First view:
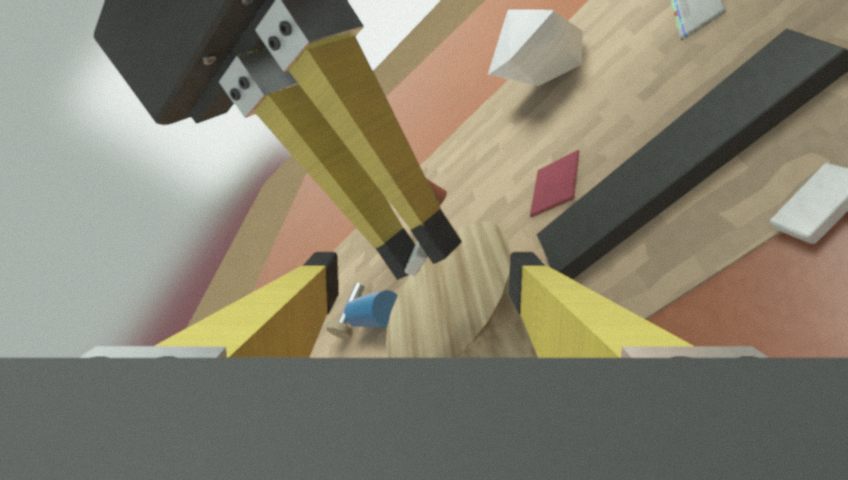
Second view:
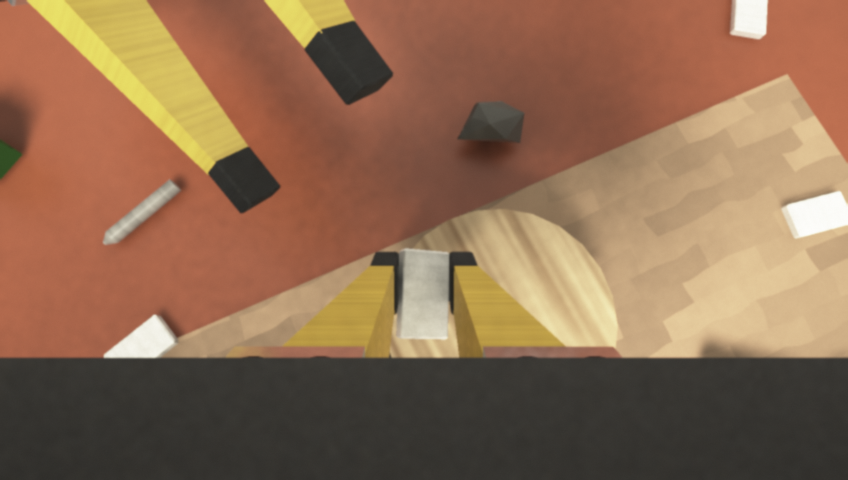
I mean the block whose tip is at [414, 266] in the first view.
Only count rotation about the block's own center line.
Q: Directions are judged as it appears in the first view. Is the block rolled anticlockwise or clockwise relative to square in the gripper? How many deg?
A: anticlockwise, 23.3°

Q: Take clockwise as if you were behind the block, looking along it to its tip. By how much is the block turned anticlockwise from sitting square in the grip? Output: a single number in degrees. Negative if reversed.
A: -23.3

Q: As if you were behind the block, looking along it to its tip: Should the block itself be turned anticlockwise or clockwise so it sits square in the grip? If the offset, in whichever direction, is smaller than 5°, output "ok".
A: anticlockwise

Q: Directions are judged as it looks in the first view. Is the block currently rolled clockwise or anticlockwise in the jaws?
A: anticlockwise
